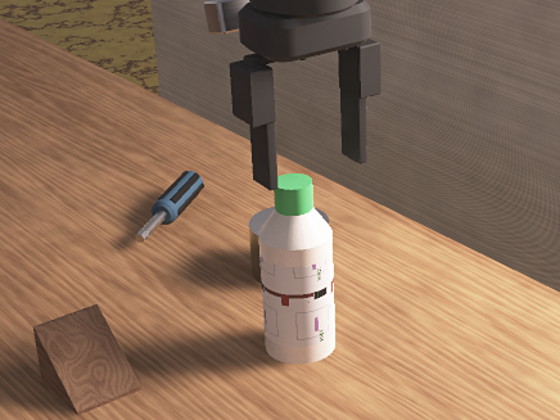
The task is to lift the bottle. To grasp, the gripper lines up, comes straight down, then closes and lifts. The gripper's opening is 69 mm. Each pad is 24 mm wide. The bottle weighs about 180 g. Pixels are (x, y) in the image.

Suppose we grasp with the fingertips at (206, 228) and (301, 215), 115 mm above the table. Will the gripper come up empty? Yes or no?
Yes
